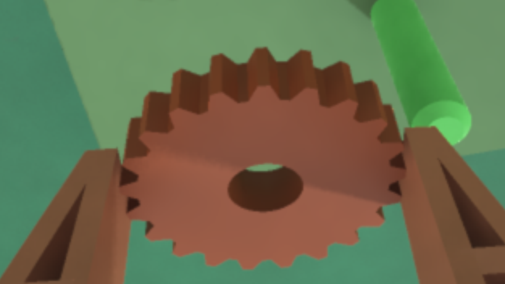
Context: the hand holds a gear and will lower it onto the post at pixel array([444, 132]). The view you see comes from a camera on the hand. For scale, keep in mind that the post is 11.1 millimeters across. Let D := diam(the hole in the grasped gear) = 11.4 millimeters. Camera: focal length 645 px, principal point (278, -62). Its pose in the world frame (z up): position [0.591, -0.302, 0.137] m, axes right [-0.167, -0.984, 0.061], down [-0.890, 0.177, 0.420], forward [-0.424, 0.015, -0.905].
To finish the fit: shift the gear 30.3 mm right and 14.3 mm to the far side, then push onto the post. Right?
No. Tilt the gear's rear end 8° to the near side, pivoting on its leading end. Then make that move, and slide it straight on.
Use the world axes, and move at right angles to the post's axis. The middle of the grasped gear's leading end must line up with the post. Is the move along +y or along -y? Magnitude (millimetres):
31.2 mm -y
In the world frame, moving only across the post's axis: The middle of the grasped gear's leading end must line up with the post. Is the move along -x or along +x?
-x
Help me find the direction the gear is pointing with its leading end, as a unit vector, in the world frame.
[0.14, -0.01, -0.99]
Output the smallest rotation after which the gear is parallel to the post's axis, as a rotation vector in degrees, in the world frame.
[1, 8, 0]
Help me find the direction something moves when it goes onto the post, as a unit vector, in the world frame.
[0.00, 0.00, -1.00]
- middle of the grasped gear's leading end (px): (263, 148)
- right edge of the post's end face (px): (463, 128)
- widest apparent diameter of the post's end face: 40 px
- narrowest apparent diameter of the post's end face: 30 px
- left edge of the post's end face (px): (425, 137)
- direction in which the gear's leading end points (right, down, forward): [-0.07, -0.54, 0.84]
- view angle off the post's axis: 45°
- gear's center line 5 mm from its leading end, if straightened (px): (264, 171)
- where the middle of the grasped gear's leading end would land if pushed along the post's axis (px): (261, 110)
